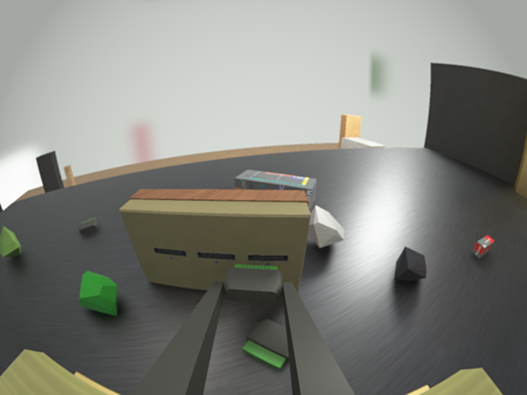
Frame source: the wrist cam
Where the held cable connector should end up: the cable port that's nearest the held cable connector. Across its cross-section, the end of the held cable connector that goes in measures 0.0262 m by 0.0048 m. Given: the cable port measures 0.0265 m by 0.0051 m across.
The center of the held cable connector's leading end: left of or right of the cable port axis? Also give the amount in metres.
0.0071 m left

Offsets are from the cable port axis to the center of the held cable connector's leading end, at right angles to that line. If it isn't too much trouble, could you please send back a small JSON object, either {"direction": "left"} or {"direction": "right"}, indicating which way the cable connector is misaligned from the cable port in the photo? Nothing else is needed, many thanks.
{"direction": "left"}

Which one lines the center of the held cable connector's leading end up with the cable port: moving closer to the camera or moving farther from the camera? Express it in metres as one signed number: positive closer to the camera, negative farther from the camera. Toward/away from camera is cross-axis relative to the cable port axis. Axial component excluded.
-0.0002

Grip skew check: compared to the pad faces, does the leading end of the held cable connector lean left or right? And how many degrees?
4° right

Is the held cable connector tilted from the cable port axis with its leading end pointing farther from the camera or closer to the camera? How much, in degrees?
11° farther

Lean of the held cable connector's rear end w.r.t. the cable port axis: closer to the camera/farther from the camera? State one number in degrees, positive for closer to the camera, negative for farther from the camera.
11

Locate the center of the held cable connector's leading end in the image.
[256, 268]

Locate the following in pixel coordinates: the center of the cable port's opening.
[268, 258]

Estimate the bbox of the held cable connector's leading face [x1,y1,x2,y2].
[235, 263, 277, 272]

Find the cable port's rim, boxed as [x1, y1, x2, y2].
[247, 254, 288, 261]

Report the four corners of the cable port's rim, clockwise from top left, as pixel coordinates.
[247, 254], [288, 255], [287, 261], [248, 260]

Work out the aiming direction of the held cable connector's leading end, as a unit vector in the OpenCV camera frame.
[0.07, -0.24, 0.97]

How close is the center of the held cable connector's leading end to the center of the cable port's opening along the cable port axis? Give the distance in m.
0.0103 m

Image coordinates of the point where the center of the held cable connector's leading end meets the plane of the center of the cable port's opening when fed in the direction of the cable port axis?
[257, 257]
